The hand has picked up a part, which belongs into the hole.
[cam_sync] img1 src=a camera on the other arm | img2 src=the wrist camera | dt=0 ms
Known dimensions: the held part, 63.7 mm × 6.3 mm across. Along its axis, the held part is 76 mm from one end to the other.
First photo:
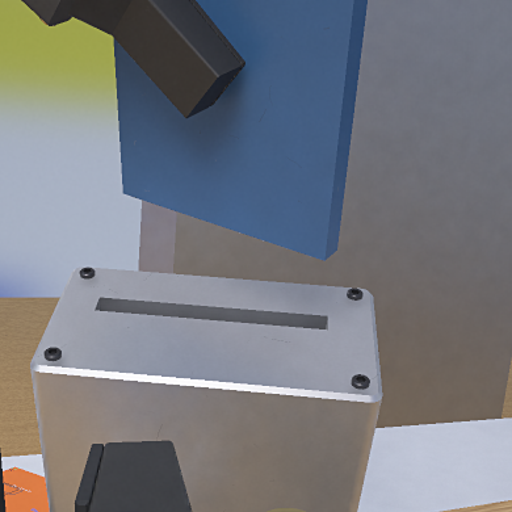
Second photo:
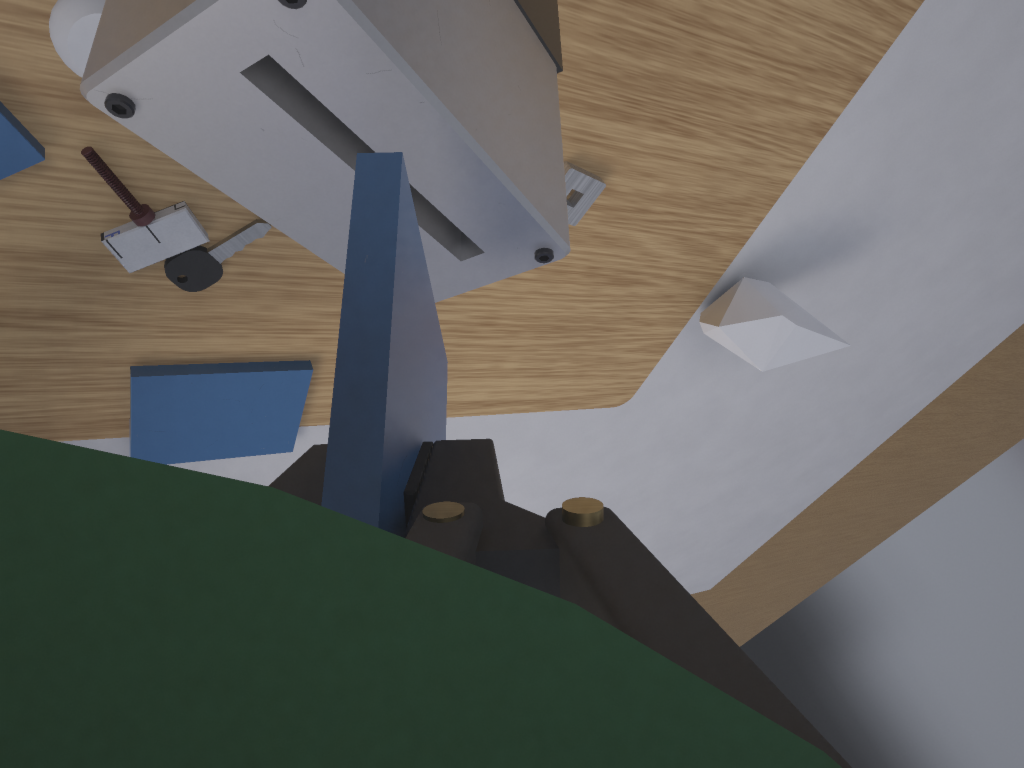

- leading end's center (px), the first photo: (223, 220)
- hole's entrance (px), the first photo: (210, 313)
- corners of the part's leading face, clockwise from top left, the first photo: (123, 194), (137, 186), (337, 250), (324, 261)
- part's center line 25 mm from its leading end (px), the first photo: (225, 128)
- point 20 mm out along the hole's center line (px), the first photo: (213, 249)
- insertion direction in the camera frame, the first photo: [-0.01, 0.78, 0.63]
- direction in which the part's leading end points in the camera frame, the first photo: [0.02, 0.78, 0.62]
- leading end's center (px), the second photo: (412, 280)
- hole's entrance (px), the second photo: (383, 178)
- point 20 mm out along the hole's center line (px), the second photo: (378, 263)
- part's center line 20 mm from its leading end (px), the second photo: (407, 381)
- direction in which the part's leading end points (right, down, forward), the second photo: [-0.02, -0.90, 0.43]
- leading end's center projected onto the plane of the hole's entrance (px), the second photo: (416, 171)
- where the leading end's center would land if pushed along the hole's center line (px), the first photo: (219, 300)
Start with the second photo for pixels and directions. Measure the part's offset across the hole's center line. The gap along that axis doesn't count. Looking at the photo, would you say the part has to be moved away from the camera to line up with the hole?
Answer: Yes
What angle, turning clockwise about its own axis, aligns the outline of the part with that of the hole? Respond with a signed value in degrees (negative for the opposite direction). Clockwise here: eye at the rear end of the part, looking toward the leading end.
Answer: -29.3
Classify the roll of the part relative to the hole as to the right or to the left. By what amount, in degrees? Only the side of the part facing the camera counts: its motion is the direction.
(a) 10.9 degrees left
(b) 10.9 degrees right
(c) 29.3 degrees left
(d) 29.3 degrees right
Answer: d
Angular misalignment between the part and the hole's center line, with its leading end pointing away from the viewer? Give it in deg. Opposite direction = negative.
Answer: +1.1
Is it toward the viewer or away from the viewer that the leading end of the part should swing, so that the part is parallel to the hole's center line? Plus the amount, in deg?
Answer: 1.1 degrees toward
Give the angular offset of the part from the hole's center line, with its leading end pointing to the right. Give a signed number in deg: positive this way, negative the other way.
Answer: +0.9
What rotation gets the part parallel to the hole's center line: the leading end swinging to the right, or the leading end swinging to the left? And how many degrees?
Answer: 0.9 degrees left
